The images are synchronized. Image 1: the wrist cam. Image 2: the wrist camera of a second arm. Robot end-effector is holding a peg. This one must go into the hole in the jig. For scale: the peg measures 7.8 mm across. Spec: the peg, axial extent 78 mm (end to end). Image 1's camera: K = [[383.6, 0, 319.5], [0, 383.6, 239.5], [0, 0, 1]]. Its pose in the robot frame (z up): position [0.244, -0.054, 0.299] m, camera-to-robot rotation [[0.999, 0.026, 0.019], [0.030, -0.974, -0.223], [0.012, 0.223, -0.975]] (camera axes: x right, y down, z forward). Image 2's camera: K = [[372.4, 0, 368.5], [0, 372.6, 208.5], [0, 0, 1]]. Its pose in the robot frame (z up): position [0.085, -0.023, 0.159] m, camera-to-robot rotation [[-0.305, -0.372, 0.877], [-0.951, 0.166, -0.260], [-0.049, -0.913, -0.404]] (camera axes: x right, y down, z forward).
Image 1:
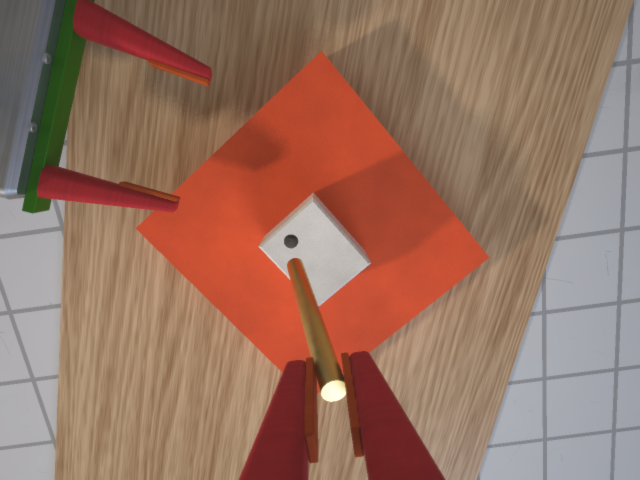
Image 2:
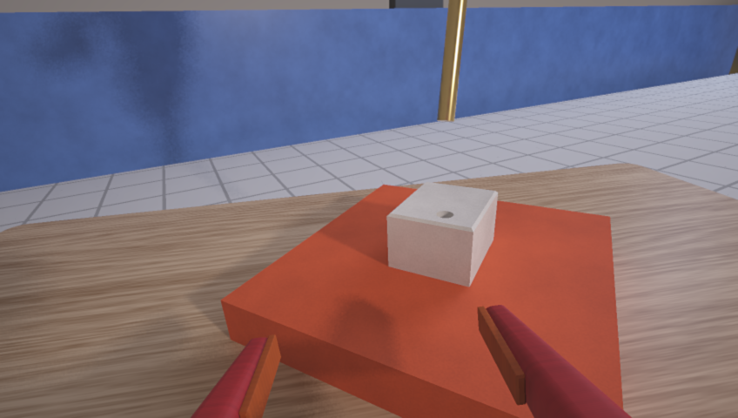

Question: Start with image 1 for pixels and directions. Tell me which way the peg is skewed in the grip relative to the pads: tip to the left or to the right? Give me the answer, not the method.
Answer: left

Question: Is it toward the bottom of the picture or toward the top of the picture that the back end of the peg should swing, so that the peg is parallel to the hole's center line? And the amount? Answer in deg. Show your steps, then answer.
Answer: Tip at [295, 265]
50 mm back along its center line: [315, 330]
If it were straight, that would be at [287, 307]
The difference has a component of 25.8 px toward the bottom of the picture
At about 2.67 px/mm, that's 25.8 / 2.67 = 9.7 mm
Its back end leans asin(9.7 / 50) = 11° that way, so its tip points toward the top of the picture
Answer: up, 11°

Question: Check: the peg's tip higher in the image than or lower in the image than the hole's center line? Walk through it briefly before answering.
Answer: Tip at [295, 265], hole at [291, 241]
Gap along the axis ≈ 44.1 mm
Pushed straight in, it lands at [298, 243]
Its miss has a component of 2.2 px toward the bottom of the picture
Scale that way ≈ 1.67 px/mm
Offset = 2.2 / 1.67 = 1.3 mm
Answer: lower

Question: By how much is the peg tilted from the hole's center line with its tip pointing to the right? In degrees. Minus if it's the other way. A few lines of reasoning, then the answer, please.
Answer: Tip at [295, 265]
50 mm back along its center line: [315, 330]
If it were straight, that would be at [287, 307]
The difference has a component of 27.5 px to the right
At about 2.88 px/mm, that's 27.5 / 2.88 = 9.5 mm
Its back end leans asin(9.5 / 50) = 11° that way, so its tip points to the left
Answer: -11
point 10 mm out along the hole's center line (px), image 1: [289, 245]
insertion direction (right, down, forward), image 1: [-0.01, -0.22, 0.97]
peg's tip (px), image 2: [445, 120]
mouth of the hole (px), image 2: [444, 214]
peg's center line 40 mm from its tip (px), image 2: [455, 26]
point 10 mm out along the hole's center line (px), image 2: [445, 195]
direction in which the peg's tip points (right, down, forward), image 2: [-0.07, 0.98, 0.17]
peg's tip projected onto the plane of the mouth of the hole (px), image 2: [442, 210]

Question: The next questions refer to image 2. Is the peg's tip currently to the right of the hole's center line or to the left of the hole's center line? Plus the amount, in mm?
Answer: left, 1.2 mm
